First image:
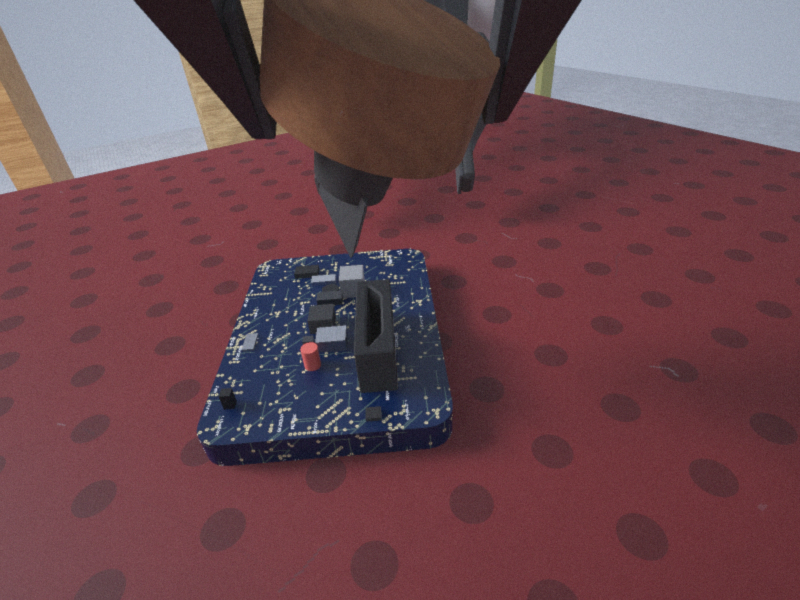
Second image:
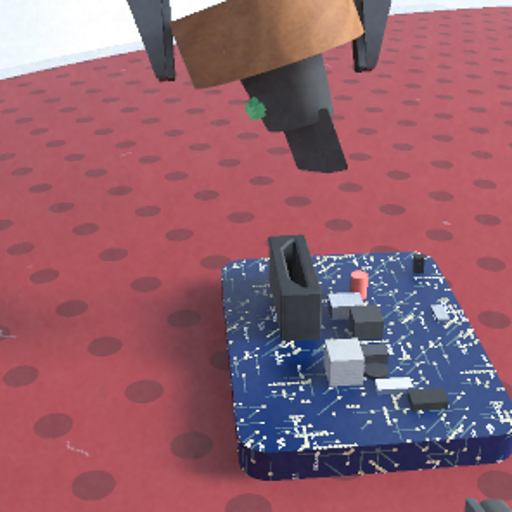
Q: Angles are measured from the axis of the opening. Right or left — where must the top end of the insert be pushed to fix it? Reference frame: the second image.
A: It must be pushed to the right.

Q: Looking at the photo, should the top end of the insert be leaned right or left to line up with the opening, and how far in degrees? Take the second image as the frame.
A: Right, 19°

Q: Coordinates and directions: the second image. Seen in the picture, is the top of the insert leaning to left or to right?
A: left

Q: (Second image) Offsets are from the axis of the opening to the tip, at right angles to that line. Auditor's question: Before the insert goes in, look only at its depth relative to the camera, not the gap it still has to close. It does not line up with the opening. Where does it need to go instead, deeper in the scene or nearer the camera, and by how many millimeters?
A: Deeper in the scene, 1 mm

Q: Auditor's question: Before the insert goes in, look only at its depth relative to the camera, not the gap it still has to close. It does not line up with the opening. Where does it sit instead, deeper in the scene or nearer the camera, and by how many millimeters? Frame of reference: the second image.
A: Nearer the camera, 1 mm

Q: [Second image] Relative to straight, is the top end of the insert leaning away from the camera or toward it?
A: It leans 8 degrees away from the camera.

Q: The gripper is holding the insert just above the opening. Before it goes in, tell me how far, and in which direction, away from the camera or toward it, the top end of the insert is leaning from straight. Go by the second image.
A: 8 degrees, away from the camera

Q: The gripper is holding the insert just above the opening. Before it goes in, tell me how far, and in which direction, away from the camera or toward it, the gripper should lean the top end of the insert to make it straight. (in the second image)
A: 8 degrees, toward the camera

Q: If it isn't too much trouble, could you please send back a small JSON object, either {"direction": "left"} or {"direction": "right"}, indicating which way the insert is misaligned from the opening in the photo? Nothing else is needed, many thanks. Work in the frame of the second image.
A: {"direction": "right"}

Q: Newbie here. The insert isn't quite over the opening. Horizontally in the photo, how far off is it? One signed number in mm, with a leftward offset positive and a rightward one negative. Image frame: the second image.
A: -7 mm

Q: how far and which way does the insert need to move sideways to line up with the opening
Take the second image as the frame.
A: 7 mm left
